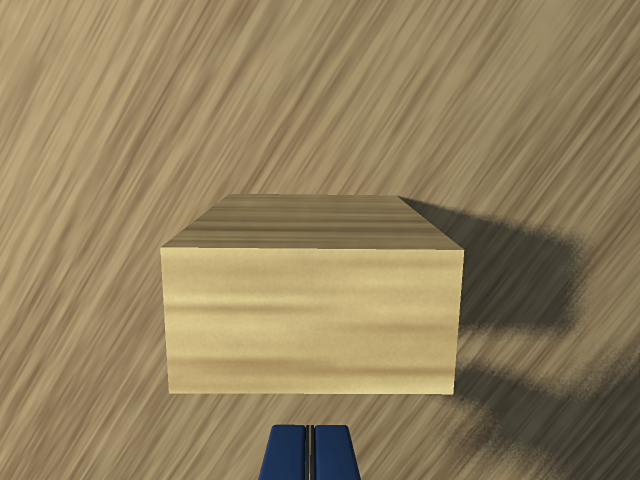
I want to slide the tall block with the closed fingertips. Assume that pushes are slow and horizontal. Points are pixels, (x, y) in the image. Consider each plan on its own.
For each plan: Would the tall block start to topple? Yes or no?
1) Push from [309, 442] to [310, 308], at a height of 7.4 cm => Yes
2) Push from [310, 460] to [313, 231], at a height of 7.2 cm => Yes
